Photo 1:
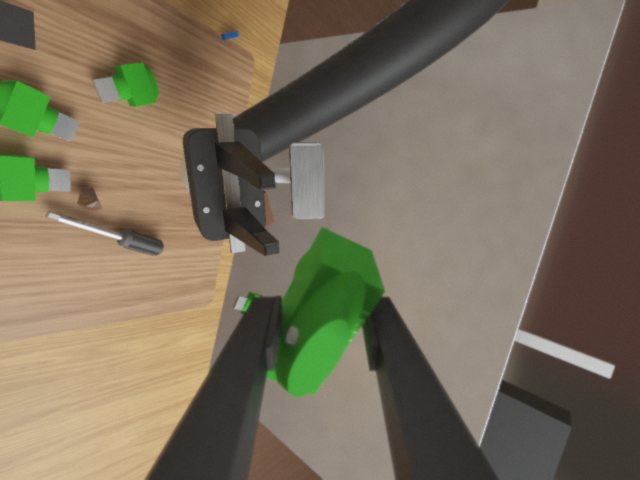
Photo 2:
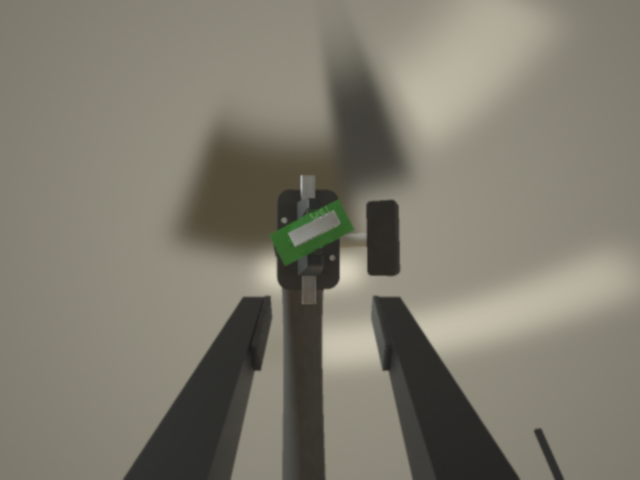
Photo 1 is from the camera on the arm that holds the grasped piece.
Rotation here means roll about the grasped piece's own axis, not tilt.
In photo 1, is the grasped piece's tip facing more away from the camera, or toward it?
Away
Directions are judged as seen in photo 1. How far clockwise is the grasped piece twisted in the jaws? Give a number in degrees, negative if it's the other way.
26.8
